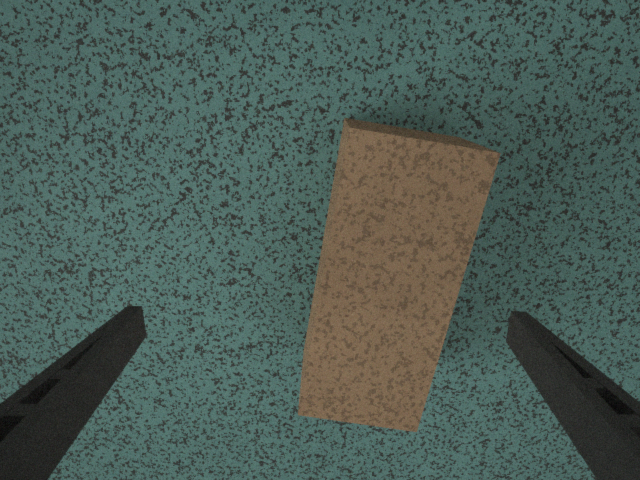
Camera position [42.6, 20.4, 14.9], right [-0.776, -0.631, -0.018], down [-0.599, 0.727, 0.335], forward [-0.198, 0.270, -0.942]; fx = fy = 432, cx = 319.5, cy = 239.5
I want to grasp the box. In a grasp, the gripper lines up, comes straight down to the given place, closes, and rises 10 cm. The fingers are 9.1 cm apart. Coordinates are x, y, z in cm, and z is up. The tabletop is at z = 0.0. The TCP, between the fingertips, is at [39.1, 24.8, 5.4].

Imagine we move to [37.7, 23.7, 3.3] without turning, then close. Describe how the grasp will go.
It's held firmly, and lifts cleanly.

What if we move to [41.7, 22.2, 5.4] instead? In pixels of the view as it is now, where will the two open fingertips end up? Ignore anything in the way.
[104, 178] and [514, 182]

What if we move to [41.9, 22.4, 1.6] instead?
[155, 154] and [452, 156]
